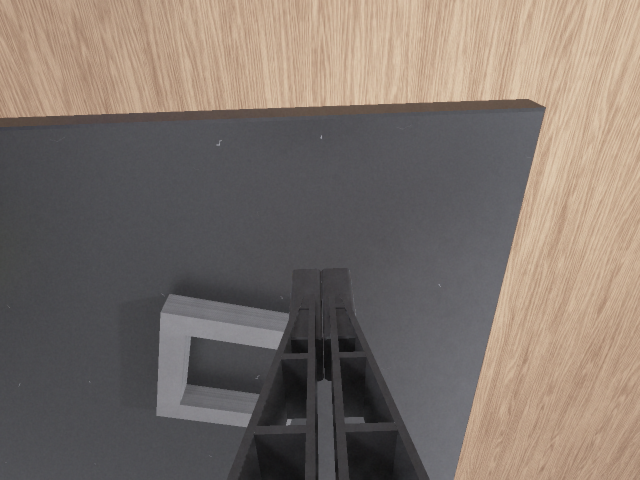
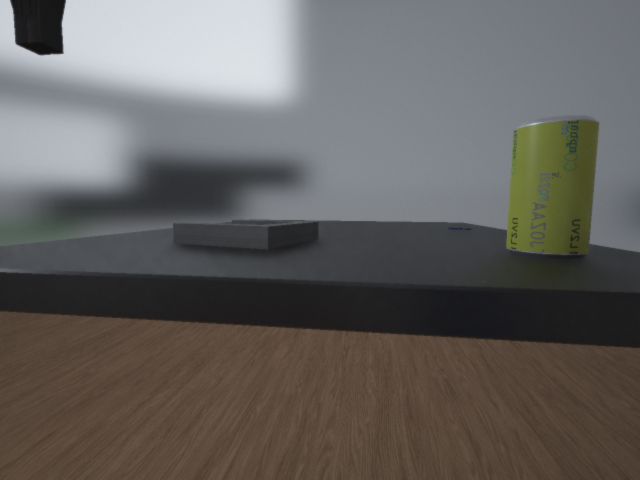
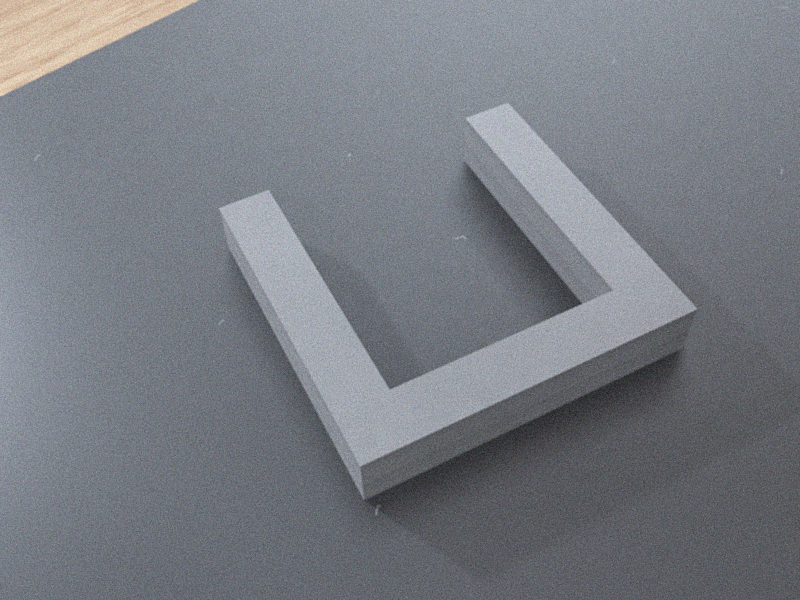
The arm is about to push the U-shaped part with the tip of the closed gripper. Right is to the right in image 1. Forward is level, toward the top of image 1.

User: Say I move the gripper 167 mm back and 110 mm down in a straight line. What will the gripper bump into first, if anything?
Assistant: Nothing
